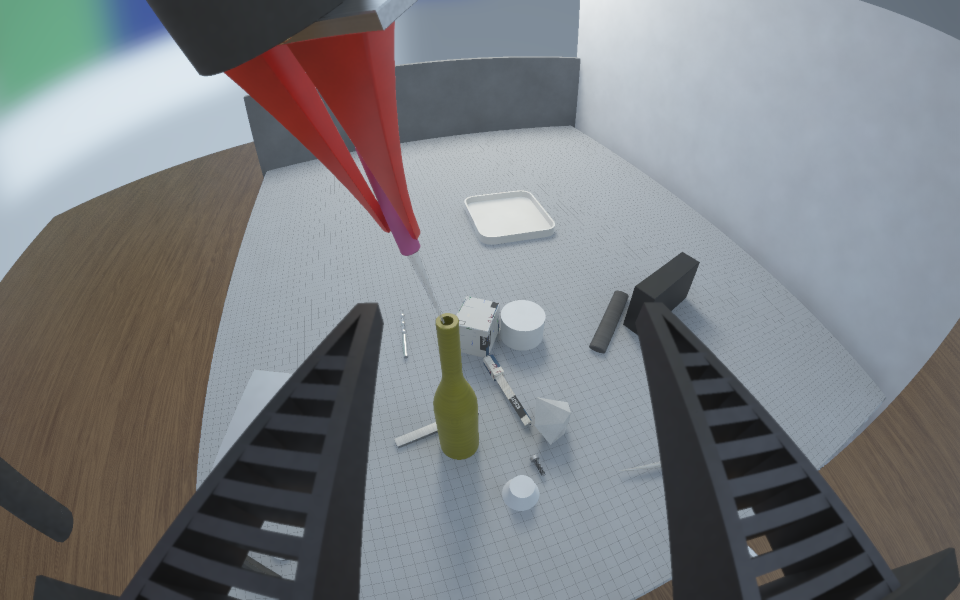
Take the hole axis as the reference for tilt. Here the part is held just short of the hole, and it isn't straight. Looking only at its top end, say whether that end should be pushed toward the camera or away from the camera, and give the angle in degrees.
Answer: Toward the camera, 11°

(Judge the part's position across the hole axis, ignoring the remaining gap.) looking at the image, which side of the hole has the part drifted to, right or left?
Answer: left

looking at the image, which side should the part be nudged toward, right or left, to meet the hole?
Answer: right

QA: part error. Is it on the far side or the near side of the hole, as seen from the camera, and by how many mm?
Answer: Near side, 2 mm

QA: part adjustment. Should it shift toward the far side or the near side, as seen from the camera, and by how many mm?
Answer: Far side, 2 mm

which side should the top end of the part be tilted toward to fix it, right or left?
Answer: right
